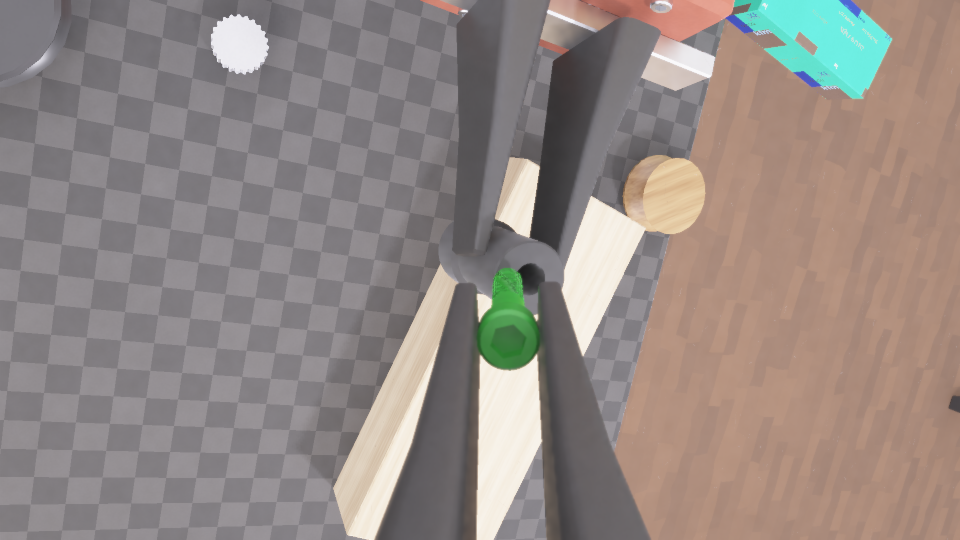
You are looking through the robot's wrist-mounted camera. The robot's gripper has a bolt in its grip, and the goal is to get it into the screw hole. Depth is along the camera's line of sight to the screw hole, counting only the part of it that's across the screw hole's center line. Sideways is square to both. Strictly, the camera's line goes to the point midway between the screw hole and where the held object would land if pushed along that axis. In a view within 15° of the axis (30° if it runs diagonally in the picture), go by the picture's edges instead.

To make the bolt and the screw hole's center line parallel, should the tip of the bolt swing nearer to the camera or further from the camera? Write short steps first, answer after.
Tip at [507, 281]
30 mm back along its center line: [508, 320]
If it were straight, that would be at [572, 318]
The difference has a component of 49.6 px nearer to the camera
At about 5.44 px/mm, that's 49.6 / 5.44 = 9.1 mm
Its back end leans asin(9.1 / 30) = 18° that way, so its tip points further from the camera
=> Nearer
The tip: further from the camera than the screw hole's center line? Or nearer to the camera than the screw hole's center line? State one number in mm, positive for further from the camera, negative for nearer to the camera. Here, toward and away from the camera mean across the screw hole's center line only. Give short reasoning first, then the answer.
Tip at [507, 281], screw hole at [530, 279]
Gap along the axis ≈ 1.5 mm
Pushed straight in, it lands at [504, 279]
Its miss has a component of 21.8 px nearer to the camera
Scale that way ≈ 4.28 px/mm
Offset = 21.8 / 4.28 = 5.1 mm
=> -5.1
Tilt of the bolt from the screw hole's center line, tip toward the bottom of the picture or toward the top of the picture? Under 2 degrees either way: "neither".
Up
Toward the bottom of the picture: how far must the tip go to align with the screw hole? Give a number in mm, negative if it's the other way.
-2.7
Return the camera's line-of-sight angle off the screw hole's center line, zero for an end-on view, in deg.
26 degrees
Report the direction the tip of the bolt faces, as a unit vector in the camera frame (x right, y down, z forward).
[0.04, -0.19, 0.98]
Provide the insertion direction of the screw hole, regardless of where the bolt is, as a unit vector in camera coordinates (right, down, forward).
[-0.31, -0.19, 0.93]
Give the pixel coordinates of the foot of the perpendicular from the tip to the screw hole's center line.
[532, 280]
